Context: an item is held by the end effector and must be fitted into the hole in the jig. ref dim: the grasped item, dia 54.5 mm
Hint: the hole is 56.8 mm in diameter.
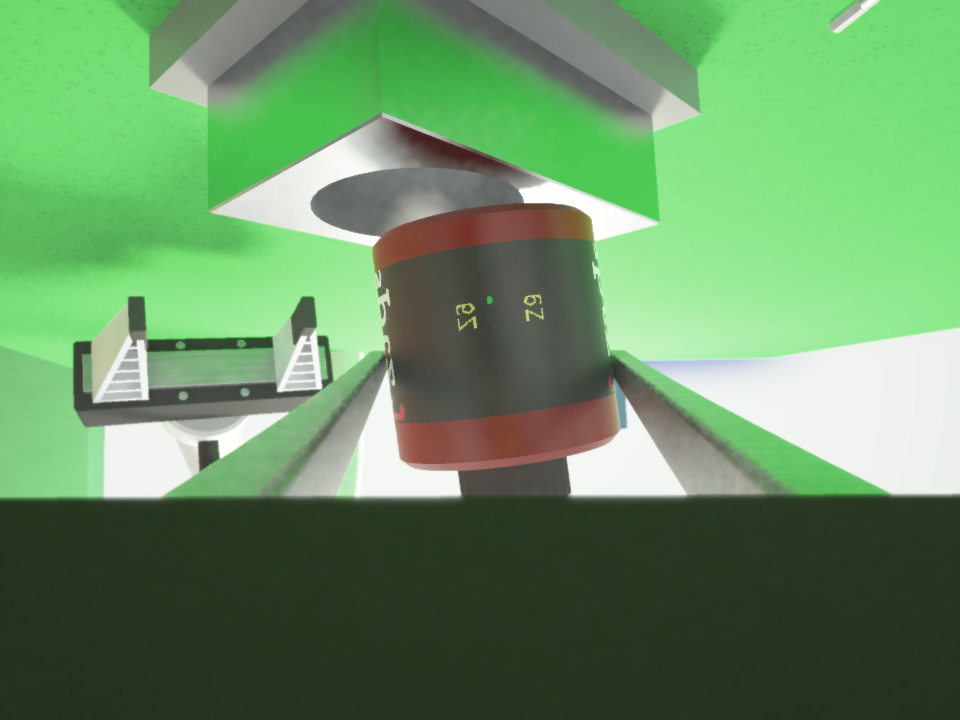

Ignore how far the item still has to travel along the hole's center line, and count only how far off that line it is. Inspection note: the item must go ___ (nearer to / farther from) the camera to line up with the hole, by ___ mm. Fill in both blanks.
Farther from, 14 mm
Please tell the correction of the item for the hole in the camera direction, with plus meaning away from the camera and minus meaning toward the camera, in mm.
+14 mm
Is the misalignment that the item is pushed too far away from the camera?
No
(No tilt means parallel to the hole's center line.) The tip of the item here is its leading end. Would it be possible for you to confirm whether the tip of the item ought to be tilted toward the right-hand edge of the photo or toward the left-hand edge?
It ought to be tilted toward the right-hand edge.
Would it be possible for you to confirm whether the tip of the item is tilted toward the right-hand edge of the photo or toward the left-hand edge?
It is tilted toward the left-hand edge.
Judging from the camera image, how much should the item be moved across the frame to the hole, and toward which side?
16 mm toward the left
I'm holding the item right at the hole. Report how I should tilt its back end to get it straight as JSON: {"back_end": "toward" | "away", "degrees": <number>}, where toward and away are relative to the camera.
{"back_end": "toward", "degrees": 5}
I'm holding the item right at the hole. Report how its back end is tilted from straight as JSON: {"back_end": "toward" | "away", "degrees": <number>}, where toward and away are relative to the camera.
{"back_end": "away", "degrees": 5}
